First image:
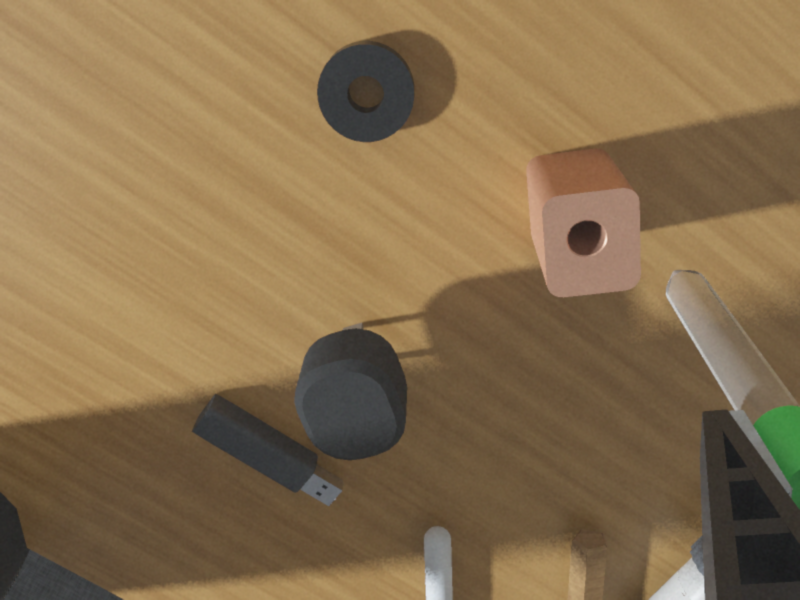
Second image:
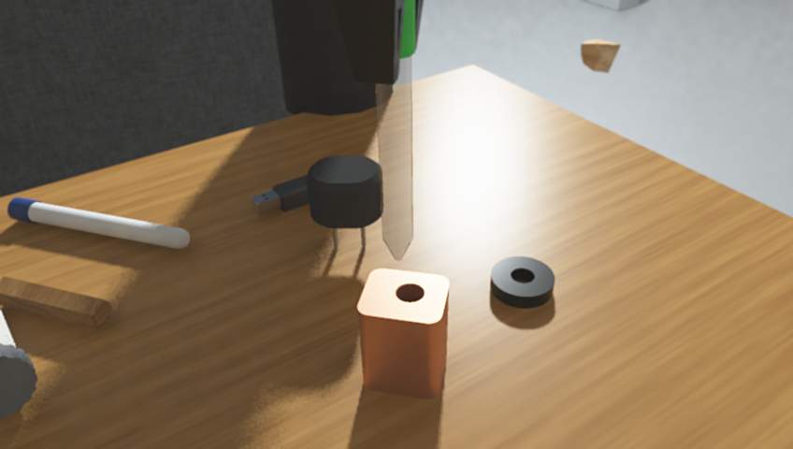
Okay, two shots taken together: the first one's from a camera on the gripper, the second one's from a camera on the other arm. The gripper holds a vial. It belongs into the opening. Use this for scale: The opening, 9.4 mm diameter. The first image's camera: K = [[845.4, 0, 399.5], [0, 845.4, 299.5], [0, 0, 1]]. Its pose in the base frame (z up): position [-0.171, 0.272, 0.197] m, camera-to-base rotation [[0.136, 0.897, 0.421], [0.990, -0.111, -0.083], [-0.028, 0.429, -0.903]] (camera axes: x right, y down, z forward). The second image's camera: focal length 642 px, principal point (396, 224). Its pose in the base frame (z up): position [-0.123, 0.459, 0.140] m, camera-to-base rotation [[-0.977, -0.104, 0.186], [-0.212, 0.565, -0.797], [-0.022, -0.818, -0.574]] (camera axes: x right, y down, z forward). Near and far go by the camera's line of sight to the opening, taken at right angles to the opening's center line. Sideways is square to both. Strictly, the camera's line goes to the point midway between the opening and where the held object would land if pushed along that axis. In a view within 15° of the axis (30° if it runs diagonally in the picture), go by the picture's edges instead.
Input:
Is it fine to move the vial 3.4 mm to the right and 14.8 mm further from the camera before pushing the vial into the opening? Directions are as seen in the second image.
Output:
Yes. It's already straight, so go ahead.
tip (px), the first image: (676, 274)
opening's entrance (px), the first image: (586, 238)
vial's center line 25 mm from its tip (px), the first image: (711, 326)
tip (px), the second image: (398, 258)
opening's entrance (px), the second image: (410, 292)
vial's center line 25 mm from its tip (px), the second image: (396, 184)
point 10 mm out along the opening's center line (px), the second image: (409, 269)
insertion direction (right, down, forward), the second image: [0.02, 0.82, 0.57]
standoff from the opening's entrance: 26.0 mm
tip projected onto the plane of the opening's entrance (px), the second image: (400, 324)
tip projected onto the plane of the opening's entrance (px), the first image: (648, 231)
